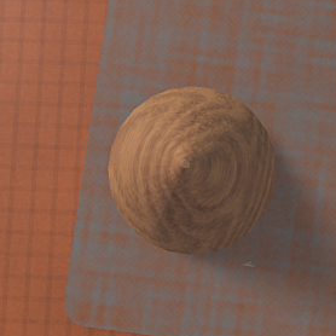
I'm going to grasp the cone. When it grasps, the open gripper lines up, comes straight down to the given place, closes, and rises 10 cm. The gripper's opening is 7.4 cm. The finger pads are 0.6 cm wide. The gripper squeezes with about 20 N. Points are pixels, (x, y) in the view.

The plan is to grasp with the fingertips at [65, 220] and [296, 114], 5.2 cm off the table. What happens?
The fingers miss it, and close on air.
